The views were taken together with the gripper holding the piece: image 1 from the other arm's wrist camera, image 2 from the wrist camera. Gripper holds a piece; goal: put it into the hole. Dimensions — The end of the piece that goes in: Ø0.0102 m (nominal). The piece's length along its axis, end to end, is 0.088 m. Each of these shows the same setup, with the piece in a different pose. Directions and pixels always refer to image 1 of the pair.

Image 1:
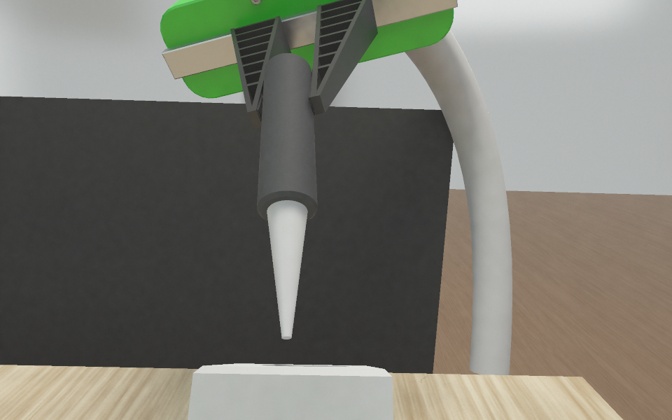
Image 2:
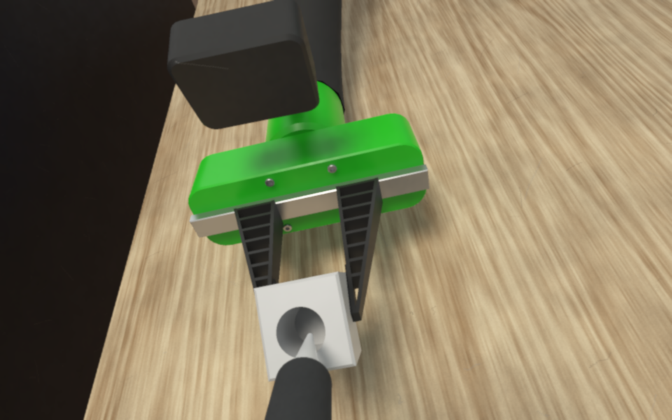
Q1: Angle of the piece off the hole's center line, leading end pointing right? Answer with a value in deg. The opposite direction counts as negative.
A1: 3
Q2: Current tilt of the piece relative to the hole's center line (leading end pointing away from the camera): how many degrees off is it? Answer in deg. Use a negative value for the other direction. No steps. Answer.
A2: -16
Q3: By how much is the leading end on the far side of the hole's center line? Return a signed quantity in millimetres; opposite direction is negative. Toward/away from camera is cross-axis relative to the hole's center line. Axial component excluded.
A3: 1.6
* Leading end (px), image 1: x=286, y=337

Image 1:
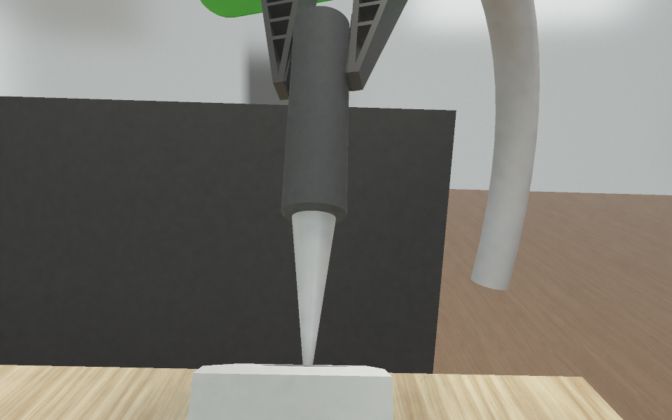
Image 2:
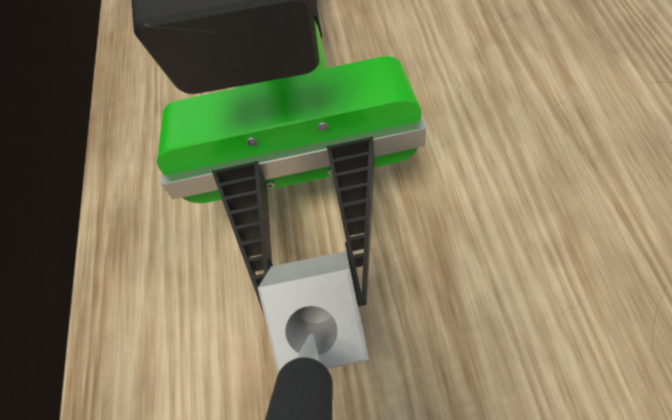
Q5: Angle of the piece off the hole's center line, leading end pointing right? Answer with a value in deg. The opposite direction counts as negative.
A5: 0
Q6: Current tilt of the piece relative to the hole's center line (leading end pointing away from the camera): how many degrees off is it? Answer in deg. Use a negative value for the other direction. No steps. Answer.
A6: 0
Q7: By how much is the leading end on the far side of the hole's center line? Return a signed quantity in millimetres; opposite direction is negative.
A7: 1.7
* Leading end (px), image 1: x=307, y=364

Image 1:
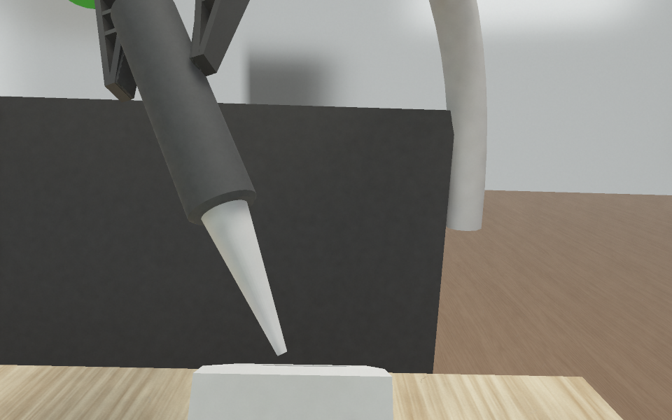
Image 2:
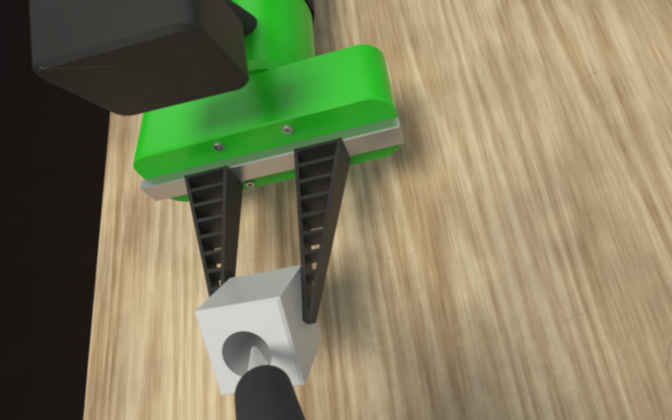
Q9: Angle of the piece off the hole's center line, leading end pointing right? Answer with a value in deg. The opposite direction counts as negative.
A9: 26
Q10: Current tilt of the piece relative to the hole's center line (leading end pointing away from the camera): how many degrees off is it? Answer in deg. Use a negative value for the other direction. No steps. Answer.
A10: 2
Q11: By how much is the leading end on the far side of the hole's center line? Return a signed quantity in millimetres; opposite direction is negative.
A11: -2.5
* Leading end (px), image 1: x=282, y=353

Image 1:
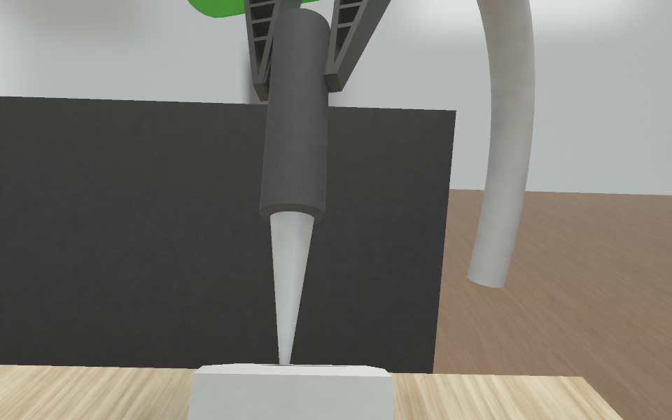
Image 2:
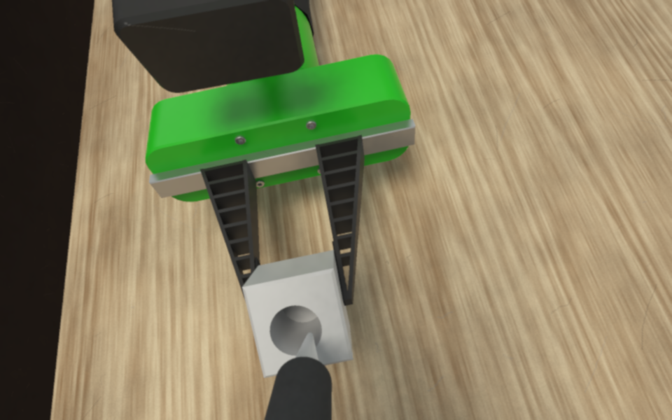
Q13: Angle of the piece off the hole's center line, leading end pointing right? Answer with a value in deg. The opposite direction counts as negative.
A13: 0
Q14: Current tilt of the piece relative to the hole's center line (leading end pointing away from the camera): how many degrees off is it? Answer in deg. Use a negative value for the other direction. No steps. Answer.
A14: 0
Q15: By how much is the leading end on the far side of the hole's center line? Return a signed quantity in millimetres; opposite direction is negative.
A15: 2.8
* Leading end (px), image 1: x=284, y=364
